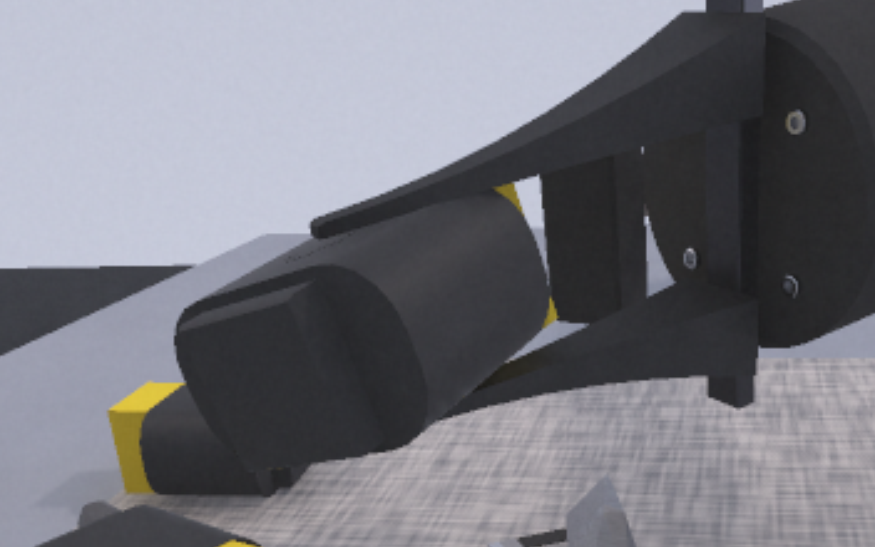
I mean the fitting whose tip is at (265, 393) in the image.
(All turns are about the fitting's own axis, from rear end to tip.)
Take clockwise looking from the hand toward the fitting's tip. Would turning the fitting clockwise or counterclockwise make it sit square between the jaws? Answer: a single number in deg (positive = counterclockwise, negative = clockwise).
+15
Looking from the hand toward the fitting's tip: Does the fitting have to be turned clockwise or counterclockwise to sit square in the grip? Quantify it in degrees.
Counterclockwise, 15 deg
